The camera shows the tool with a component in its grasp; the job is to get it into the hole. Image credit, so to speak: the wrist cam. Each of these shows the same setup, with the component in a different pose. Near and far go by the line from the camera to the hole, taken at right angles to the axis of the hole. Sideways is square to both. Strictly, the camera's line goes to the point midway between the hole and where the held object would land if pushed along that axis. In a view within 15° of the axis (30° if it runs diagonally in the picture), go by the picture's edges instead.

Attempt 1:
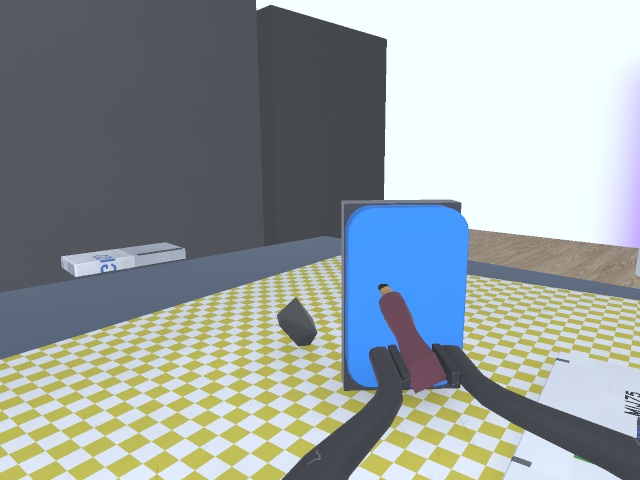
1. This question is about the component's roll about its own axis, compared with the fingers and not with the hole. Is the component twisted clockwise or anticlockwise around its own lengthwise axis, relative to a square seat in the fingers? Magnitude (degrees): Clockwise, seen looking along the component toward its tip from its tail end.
Anticlockwise, 26°

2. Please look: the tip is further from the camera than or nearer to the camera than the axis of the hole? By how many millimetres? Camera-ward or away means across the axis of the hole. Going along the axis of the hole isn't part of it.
Nearer, 2.6 mm
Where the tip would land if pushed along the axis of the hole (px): (380, 282)
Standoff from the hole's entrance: 11.5 mm

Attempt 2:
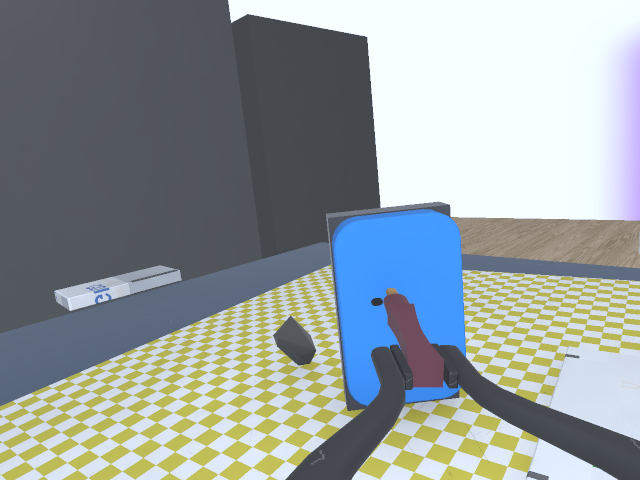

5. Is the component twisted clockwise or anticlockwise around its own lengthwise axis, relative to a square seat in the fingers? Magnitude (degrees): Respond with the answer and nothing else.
0°

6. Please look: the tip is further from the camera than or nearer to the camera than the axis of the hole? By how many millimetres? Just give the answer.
Nearer, 1.6 mm
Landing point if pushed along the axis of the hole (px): (390, 289)
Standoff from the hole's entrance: 2.4 mm

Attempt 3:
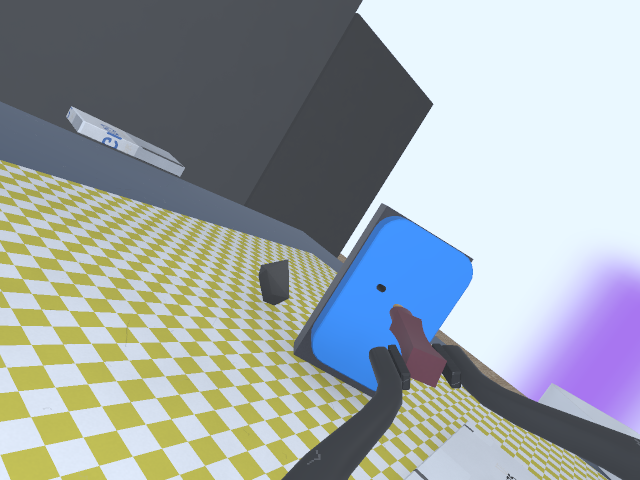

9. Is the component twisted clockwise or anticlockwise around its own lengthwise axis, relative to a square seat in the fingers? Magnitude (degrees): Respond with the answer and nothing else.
Clockwise, 22°

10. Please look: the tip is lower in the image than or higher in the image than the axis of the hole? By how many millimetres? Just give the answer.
Higher, 1.0 mm
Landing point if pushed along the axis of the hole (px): (383, 286)
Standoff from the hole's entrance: 31.9 mm

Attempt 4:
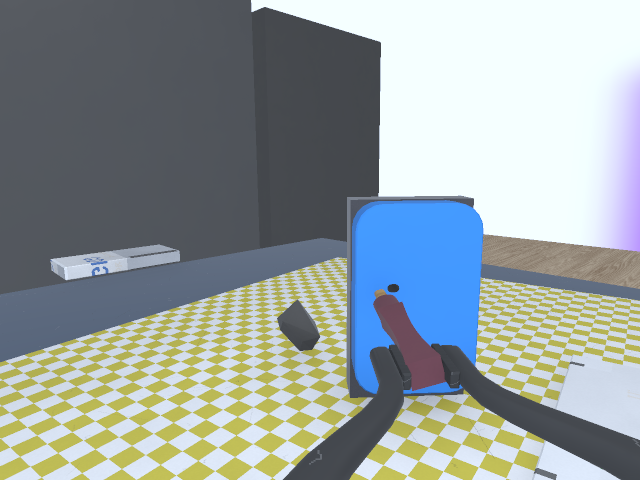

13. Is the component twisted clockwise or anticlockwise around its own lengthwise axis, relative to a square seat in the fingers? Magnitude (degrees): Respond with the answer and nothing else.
Anticlockwise, 15°

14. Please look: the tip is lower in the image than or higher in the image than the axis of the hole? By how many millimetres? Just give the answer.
Lower, 1.6 mm
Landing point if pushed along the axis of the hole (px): (379, 292)
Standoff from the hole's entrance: 1.1 mm

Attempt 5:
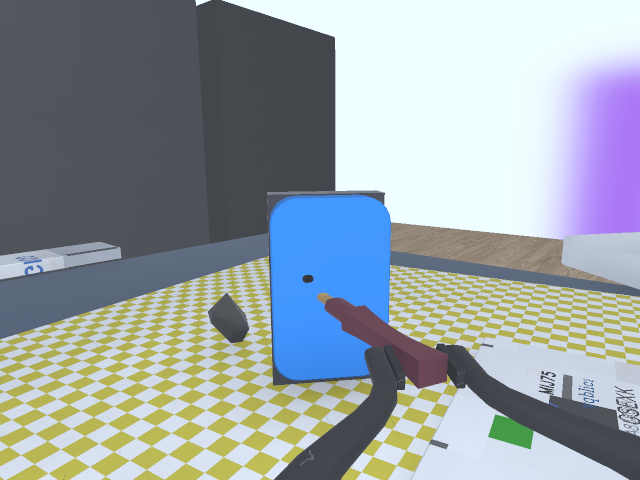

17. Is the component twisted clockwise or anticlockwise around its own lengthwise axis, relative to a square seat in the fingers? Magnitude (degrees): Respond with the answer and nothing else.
0°

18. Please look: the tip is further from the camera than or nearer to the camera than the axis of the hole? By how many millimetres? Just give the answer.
Further, 3.9 mm
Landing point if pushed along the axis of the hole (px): (317, 284)
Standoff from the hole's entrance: 16.2 mm

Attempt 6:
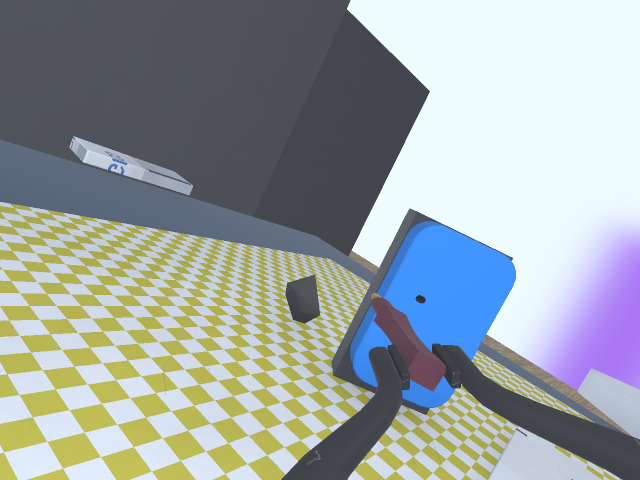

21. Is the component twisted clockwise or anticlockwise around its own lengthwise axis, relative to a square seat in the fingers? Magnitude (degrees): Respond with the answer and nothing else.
Clockwise, 31°

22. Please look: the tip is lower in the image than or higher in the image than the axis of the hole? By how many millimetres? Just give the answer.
Higher, 7.2 mm
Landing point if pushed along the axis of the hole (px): (369, 284)
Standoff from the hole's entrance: 19.0 mm

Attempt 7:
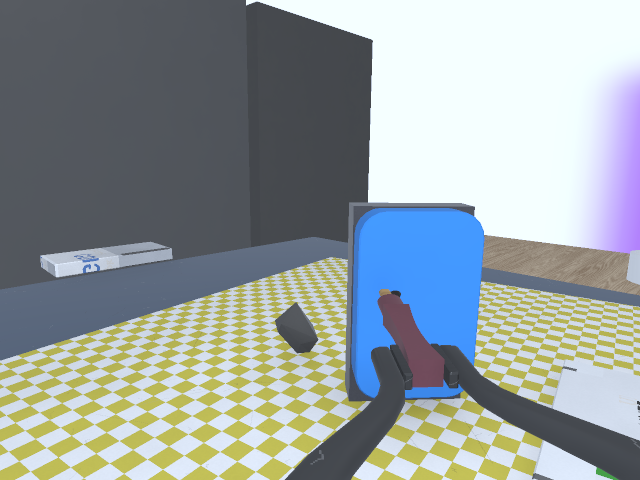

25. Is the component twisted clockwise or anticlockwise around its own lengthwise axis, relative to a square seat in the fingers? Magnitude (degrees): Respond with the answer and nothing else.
0°

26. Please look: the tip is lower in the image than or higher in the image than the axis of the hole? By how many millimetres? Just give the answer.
Higher, 1.9 mm
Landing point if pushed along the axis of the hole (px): (383, 290)
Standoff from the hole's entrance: 2.5 mm
